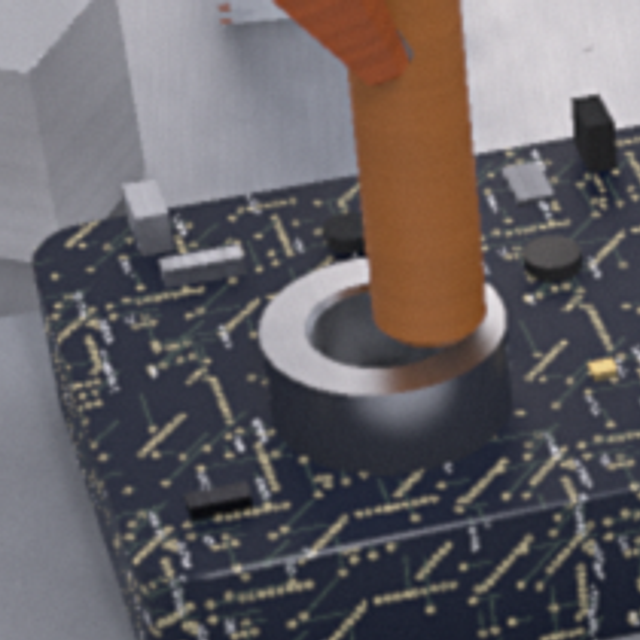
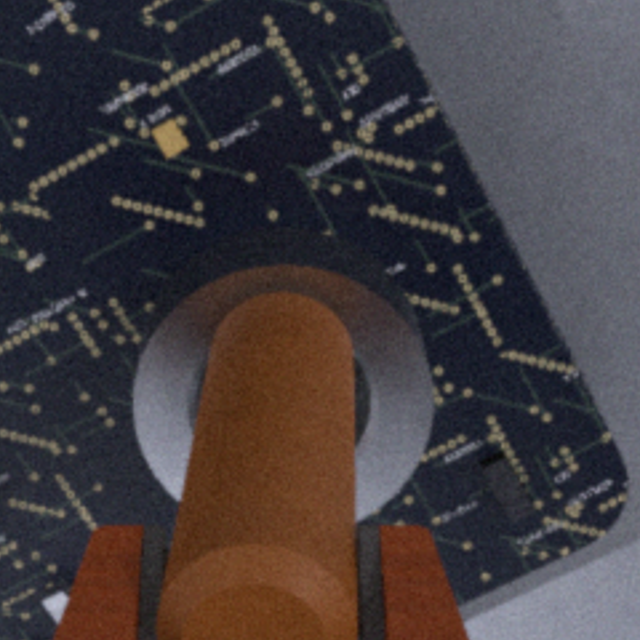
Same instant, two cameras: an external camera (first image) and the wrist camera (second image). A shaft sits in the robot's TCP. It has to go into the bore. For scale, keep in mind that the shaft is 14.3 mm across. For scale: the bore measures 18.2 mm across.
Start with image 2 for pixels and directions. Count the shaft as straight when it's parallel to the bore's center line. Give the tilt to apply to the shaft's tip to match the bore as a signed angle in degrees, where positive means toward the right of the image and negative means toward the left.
-3°

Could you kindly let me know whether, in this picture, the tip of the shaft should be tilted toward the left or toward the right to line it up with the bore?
The tip should be tilted toward the left.

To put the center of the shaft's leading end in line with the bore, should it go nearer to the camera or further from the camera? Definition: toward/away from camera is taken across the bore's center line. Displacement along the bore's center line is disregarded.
Further
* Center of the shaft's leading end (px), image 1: [431, 326]
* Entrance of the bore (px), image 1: [382, 324]
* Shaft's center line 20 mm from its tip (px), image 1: [418, 187]
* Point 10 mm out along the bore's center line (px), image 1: [374, 257]
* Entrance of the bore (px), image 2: [283, 408]
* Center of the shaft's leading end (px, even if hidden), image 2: [282, 351]
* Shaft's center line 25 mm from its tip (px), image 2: [272, 462]
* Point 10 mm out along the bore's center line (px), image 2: [284, 450]
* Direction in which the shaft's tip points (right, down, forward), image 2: [0.05, -0.43, 0.90]
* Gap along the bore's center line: 0 mm
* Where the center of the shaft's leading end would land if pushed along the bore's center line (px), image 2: [282, 350]
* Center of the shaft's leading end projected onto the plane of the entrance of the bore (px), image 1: [432, 329]

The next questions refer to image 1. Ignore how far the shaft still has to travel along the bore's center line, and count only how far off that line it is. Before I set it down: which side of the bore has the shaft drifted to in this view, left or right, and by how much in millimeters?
Right, 6 millimeters
